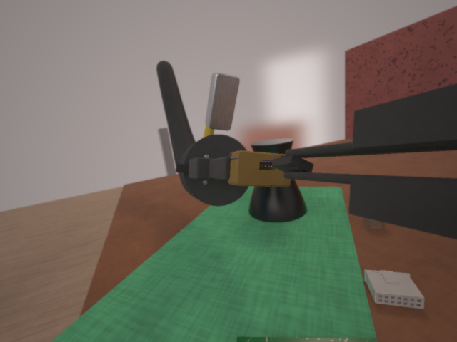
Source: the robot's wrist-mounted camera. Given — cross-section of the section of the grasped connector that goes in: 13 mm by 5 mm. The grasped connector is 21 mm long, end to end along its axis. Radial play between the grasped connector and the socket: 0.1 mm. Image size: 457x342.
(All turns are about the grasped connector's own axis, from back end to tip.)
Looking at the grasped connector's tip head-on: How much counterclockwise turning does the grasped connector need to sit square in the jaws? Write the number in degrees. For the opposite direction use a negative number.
-20
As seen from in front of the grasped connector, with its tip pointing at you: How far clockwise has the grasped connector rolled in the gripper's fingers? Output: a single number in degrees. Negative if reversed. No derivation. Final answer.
-20
